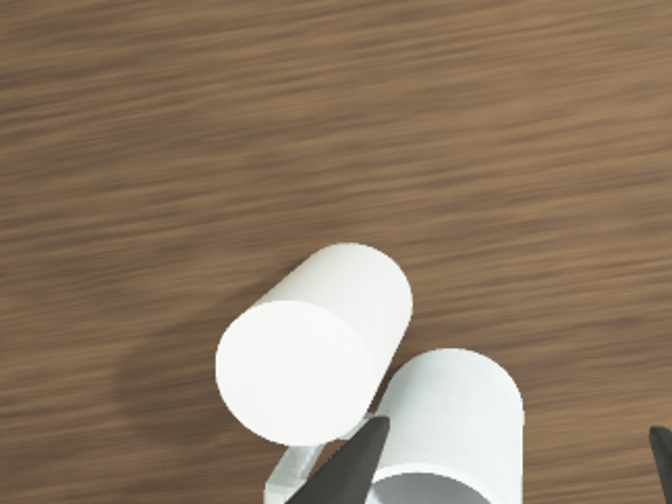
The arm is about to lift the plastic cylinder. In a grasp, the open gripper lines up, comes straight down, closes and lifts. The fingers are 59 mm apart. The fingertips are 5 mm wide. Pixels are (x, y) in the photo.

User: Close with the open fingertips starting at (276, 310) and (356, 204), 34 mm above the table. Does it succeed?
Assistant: No
